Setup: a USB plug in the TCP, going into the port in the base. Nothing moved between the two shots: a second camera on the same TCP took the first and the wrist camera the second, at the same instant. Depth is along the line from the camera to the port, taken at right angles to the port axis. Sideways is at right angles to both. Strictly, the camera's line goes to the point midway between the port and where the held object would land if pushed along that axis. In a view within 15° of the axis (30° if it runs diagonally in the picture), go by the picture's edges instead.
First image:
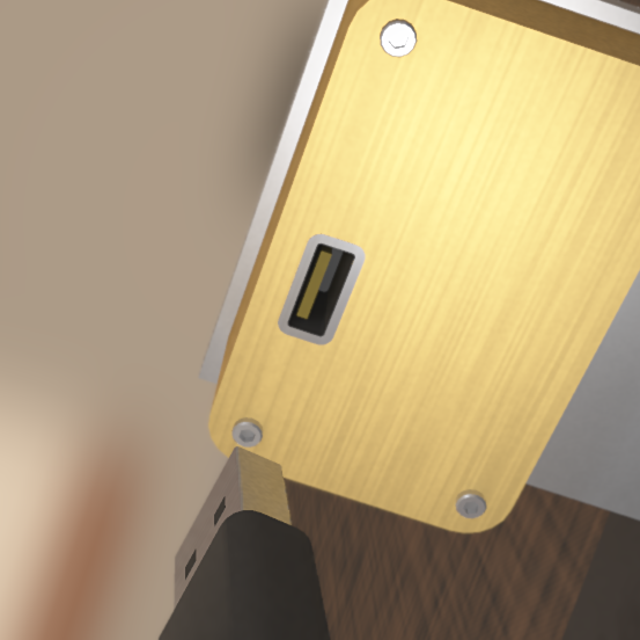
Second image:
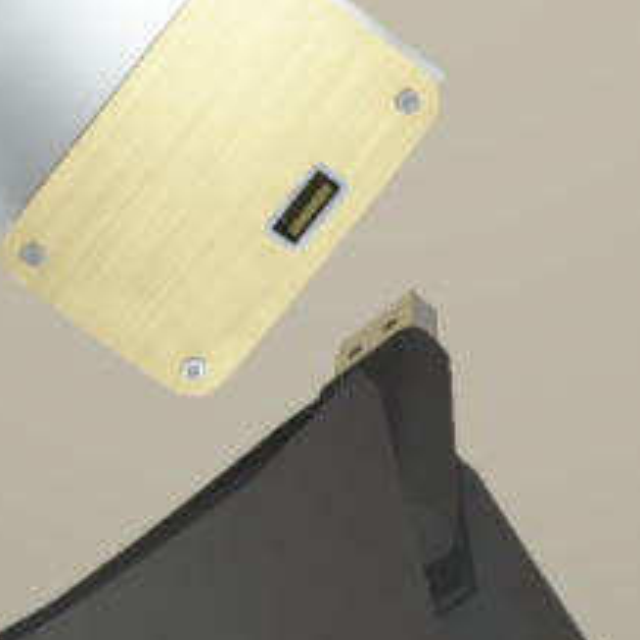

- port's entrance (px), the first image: (320, 290)
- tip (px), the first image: (227, 511)
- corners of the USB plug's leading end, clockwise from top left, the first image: (235, 443), (282, 464), (219, 576), (173, 557)
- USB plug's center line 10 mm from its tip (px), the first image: (232, 579)
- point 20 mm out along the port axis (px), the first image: (312, 378)
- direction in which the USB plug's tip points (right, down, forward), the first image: [-0.06, -0.27, 0.96]
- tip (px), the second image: (387, 329)
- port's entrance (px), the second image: (306, 207)
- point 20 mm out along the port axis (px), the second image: (320, 243)
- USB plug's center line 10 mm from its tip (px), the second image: (384, 369)
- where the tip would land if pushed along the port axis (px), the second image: (338, 230)
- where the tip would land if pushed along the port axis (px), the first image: (271, 274)
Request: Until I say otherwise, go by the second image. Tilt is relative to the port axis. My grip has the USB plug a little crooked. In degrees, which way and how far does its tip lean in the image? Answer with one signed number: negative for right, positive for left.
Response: -12.7°
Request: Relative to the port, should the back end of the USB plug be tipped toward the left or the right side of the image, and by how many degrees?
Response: Toward the right side, 12.7 degrees
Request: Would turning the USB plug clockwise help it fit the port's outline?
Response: No.
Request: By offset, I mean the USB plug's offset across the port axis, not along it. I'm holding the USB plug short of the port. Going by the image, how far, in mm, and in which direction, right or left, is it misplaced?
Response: 3.1 mm, right
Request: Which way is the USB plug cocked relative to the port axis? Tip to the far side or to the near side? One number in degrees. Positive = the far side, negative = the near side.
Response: -0.4
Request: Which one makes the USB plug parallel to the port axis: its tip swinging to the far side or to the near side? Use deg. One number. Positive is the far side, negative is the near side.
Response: 0.4
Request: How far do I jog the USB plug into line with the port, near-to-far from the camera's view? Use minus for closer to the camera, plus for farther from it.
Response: -5.6 mm
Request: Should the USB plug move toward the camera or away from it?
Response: toward
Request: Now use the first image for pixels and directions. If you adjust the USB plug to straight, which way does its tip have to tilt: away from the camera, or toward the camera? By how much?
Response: Toward the camera, 9.9 degrees
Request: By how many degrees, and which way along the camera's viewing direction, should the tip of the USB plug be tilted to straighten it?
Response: 9.9° toward the camera
